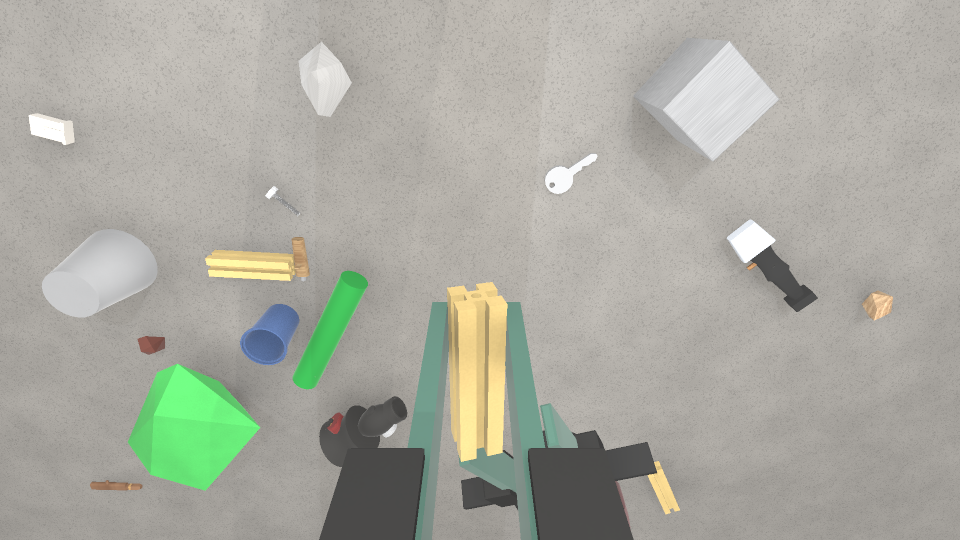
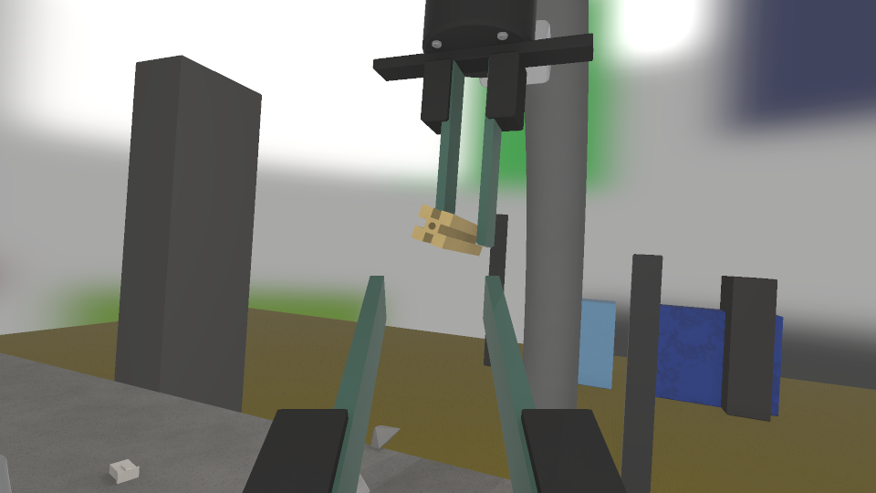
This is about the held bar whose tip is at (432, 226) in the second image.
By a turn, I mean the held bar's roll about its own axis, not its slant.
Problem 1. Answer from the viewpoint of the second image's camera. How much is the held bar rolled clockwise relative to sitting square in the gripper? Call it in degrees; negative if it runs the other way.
16
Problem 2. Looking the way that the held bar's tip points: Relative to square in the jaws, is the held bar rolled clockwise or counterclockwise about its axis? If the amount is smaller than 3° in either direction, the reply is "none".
counterclockwise
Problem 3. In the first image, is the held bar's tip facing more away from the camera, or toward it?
away
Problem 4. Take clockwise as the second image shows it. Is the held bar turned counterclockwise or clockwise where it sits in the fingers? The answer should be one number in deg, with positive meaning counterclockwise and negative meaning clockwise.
-16
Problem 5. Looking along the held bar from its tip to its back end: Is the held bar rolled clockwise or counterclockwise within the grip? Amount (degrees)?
clockwise, 16°
